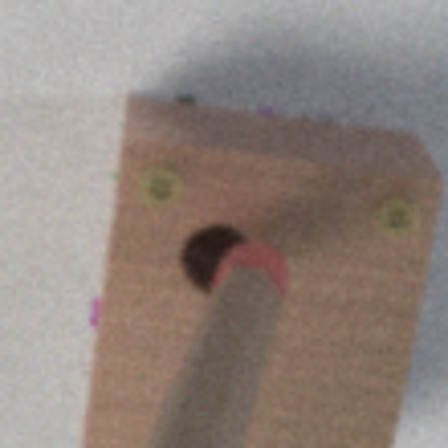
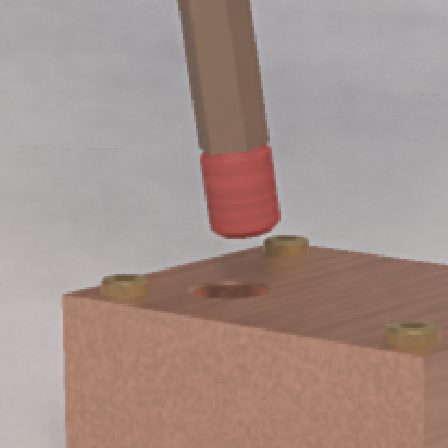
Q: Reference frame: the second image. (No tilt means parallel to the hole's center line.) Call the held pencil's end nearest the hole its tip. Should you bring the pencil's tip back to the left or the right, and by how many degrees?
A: The left, 7°

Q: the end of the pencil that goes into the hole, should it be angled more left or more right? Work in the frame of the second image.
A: left

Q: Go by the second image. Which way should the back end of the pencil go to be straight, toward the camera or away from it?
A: Away from the camera, by 6°.

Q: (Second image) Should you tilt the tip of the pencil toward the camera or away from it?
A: toward

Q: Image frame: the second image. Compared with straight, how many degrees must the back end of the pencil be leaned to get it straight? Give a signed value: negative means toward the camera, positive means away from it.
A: +6°

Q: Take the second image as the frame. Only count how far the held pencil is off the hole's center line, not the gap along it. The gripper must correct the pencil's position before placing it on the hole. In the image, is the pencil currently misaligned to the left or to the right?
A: To the right

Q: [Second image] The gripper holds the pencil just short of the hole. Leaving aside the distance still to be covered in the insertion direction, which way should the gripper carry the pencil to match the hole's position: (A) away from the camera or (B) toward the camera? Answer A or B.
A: B

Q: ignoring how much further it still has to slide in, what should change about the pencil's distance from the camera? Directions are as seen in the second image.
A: make it closer

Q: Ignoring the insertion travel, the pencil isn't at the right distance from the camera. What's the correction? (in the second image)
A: Bring it closer to the camera.
